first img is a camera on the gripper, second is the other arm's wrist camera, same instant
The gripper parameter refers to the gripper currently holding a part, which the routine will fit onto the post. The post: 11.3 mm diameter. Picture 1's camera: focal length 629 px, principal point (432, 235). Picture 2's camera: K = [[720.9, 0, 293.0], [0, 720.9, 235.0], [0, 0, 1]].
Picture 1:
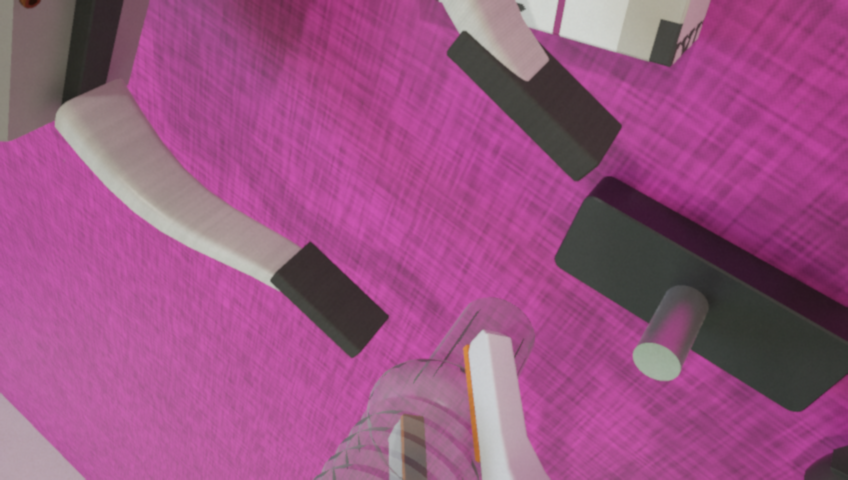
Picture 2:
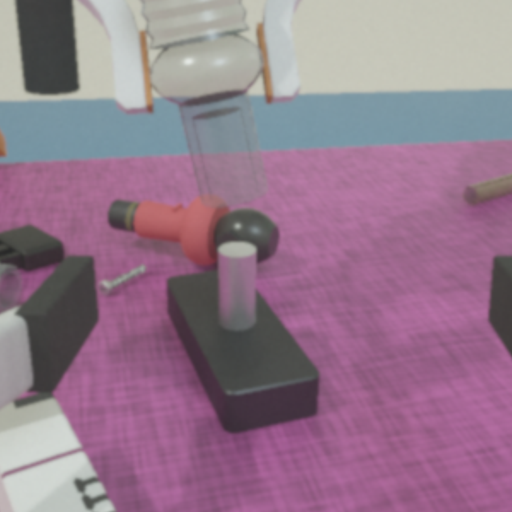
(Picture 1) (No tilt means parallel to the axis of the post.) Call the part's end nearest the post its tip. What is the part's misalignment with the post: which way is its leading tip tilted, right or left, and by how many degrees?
Left, 7 degrees
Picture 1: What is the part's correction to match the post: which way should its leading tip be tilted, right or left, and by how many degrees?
Right, 7 degrees
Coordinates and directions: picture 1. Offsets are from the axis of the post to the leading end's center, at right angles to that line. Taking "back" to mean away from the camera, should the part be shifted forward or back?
back
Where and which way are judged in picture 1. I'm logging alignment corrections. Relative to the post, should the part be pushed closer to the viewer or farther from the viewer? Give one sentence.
It should be pushed farther from the viewer.
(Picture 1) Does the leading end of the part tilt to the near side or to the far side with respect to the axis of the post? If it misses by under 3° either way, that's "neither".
Far side
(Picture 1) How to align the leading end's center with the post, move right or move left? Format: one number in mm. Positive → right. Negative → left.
32
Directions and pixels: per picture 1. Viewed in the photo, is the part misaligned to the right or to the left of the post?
Left
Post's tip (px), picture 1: (656, 362)
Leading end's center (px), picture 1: (497, 330)
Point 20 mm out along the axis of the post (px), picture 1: (627, 419)
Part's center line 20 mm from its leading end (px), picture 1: (462, 388)
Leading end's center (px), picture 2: (235, 196)
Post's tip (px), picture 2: (237, 249)
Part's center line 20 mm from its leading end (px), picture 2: (217, 116)
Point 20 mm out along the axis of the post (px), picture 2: (237, 187)
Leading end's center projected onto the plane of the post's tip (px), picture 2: (234, 302)
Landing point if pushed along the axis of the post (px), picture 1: (555, 259)
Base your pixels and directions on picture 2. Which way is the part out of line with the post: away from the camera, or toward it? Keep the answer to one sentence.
It is out of line toward the camera.
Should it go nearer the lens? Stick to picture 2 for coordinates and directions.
No
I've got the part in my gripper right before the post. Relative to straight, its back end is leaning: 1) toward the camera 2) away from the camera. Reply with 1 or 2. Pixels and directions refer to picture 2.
2
